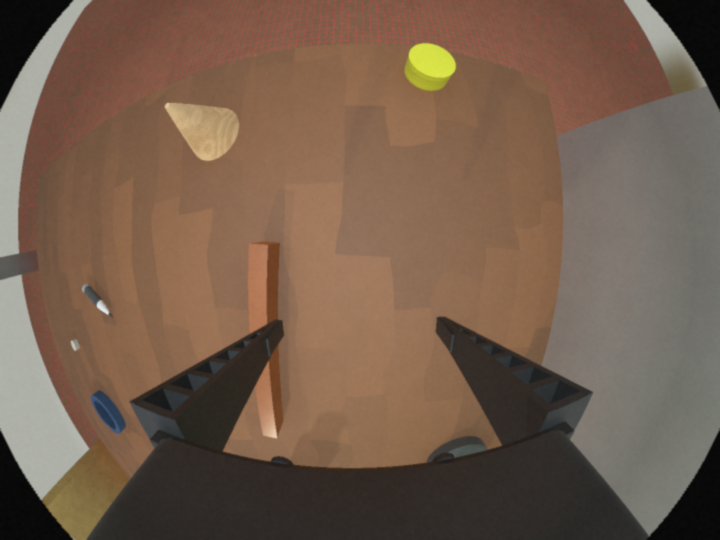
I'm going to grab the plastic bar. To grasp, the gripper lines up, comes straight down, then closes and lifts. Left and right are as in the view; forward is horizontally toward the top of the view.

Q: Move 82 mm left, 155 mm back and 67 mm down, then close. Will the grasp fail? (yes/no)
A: no

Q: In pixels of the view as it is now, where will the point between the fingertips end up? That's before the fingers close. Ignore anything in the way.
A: (289, 421)

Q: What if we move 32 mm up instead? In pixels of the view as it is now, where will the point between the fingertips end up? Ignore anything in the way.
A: (360, 353)

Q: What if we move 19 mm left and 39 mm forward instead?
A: (327, 264)
